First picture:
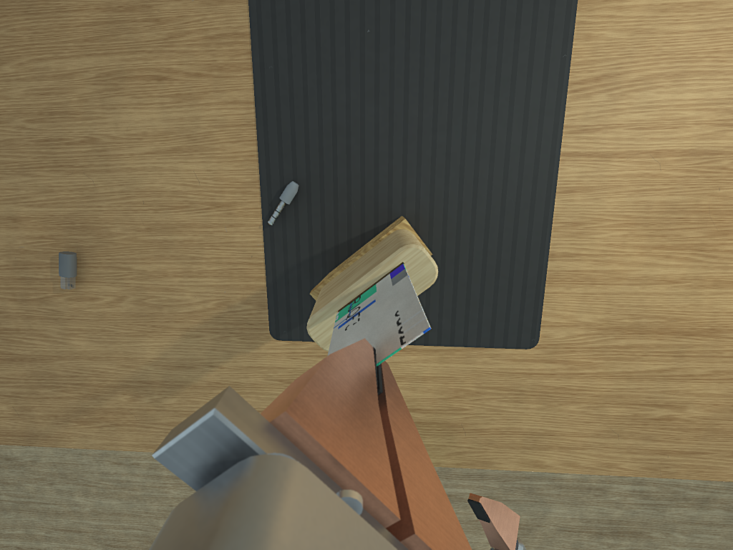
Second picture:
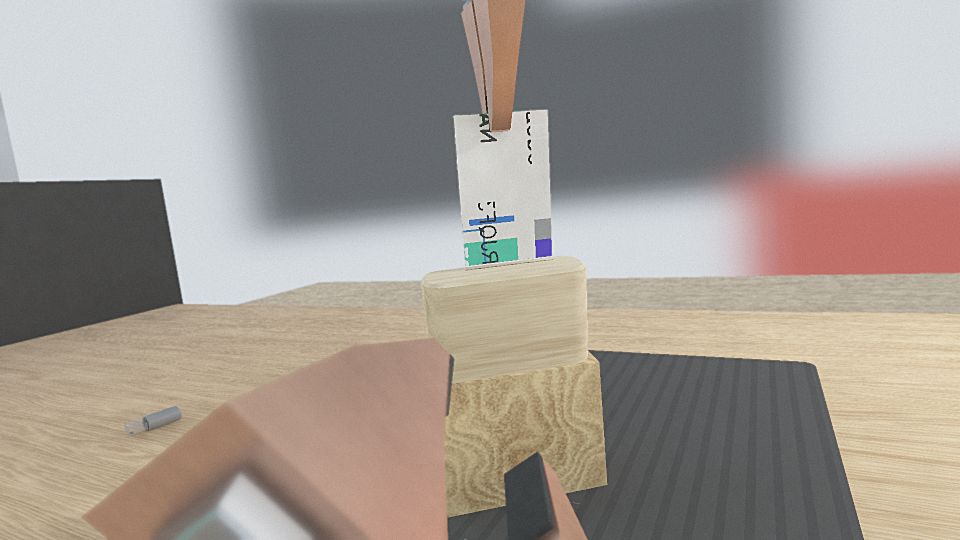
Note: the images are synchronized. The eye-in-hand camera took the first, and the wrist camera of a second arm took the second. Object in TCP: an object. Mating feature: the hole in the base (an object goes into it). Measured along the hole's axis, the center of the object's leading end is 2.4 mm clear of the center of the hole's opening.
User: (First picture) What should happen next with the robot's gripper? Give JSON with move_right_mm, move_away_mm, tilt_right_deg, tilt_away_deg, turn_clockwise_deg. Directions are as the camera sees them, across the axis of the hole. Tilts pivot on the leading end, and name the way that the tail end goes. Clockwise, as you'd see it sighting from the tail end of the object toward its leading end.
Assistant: {"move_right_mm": 0.0, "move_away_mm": 0.0, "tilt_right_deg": 0, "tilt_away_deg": 0, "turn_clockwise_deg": 0}
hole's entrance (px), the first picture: (369, 288)
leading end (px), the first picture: (369, 289)
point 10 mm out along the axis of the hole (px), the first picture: (369, 293)
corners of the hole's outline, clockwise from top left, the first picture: (337, 311), (402, 262), (403, 264), (338, 313)
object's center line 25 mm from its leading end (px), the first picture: (369, 304)
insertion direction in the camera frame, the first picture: [0.00, -0.29, 0.96]
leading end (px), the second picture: (509, 261)
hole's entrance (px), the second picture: (509, 264)
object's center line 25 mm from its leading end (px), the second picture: (507, 220)
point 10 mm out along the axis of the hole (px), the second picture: (508, 248)
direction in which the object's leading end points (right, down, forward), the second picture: [0.07, 0.96, 0.27]
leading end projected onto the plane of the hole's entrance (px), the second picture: (509, 264)
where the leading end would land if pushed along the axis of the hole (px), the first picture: (369, 288)
